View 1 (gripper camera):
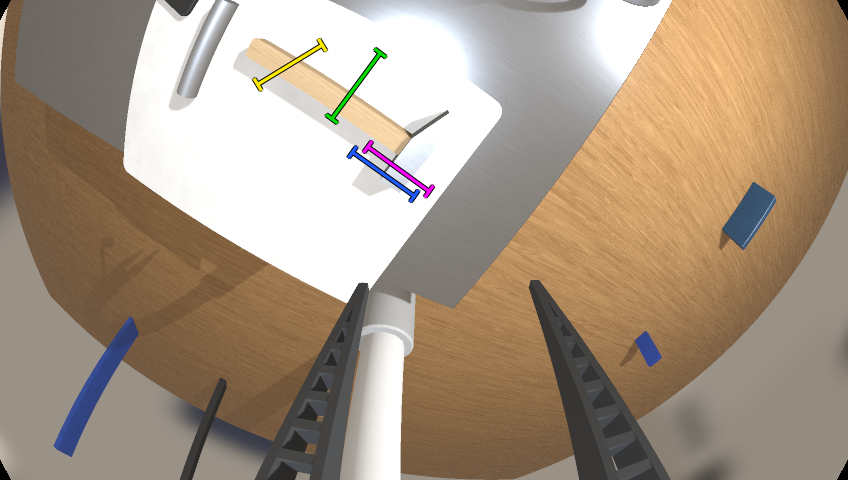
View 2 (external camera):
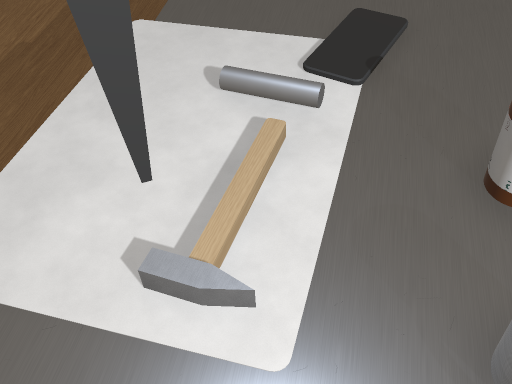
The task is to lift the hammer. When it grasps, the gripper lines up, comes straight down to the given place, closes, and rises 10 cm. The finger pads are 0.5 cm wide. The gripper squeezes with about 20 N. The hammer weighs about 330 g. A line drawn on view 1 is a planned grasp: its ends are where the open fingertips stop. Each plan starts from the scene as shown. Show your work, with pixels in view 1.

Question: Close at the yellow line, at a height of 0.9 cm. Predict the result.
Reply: Open fingertips: [257, 84] and [322, 45]
Way in: clear.
The fingers overlap it by 0.8 cm from their tips.
Width at the pads: 2.7 cm
Once gripped, the pads press on it about 30° from head-on.
Weight: about 330 g
Center of mass: [402, 146], 14.0 cm horizontally from the middle of where it's gripped
That's more twist than the pads can resist.
Answer: It swings in the fingers, since they grip too far from its center of mass.

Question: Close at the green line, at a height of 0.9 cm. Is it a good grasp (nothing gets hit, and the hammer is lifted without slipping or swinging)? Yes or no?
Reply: Open fingertips: [331, 118] and [380, 53]
Way in: clear.
The fingers overlap it by 0.8 cm from their tips.
Width at the pads: 2.1 cm
Once gripped, the pads press on it about 10° from head-on.
Weight: about 330 g
Center of mass: [402, 146], 7.1 cm horizontally from the middle of where it's gripped
That's more twist than the pads can resist.
Answer: No
